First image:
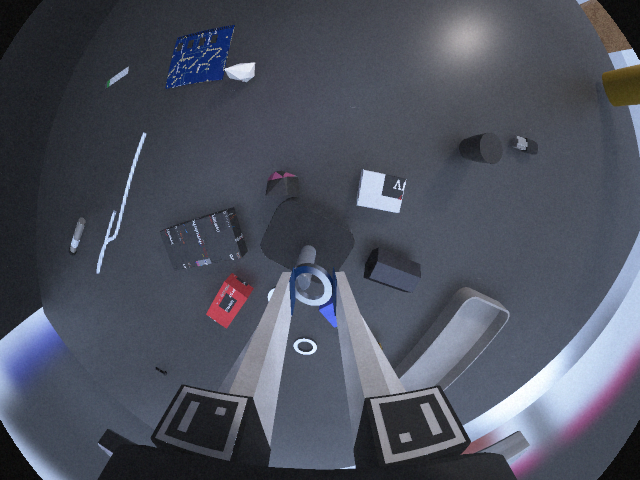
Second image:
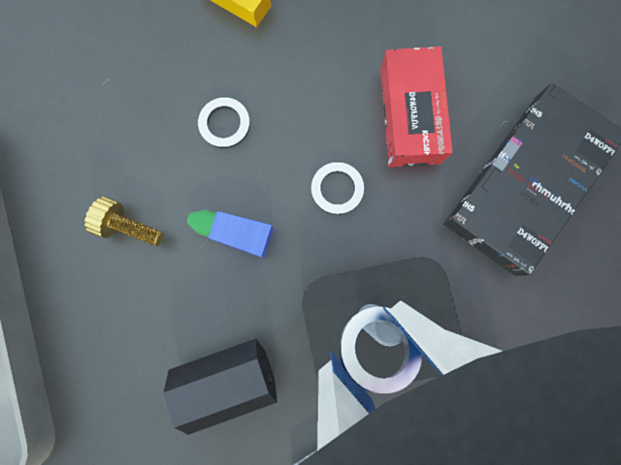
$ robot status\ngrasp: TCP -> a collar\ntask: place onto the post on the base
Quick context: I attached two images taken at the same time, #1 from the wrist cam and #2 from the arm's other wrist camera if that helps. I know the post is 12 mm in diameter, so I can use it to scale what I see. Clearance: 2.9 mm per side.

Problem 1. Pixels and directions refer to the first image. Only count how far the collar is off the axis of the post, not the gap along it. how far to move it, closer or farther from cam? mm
farther, 3.8 mm

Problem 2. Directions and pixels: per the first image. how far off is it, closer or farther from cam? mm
closer, 3.8 mm

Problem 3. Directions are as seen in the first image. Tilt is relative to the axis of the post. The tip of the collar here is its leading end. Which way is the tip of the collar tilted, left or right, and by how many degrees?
Right, 14 degrees

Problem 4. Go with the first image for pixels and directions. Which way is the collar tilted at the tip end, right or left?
Right

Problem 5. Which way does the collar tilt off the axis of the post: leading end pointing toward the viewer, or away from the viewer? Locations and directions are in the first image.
Toward

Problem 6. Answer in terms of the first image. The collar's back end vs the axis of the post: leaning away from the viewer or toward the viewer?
Away

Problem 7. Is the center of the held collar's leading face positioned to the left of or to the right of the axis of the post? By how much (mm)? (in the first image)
Right, 6.9 mm

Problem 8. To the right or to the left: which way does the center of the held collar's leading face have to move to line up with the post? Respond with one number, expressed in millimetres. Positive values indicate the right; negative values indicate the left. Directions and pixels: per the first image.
-6.9

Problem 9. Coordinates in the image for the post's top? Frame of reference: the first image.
(299, 282)

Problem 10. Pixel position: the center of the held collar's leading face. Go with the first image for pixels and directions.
(312, 283)

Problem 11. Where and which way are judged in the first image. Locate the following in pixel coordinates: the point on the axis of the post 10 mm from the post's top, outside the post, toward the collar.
(297, 291)

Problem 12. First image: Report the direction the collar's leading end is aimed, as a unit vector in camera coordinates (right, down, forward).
[0.32, -0.36, 0.88]

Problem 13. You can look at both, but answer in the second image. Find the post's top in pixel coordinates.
(389, 328)

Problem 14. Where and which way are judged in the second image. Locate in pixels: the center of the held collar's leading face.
(378, 349)

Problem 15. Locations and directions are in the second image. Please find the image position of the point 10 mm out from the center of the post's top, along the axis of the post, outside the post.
(395, 331)

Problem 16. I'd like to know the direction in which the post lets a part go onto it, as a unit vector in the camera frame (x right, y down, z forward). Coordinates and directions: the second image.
[0.01, 0.13, 0.99]

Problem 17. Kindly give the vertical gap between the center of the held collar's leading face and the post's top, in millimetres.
3.6 mm

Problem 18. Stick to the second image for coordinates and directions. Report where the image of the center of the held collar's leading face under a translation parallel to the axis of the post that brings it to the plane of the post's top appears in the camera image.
(376, 348)

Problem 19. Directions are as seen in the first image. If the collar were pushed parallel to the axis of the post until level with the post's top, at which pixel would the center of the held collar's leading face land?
(312, 280)
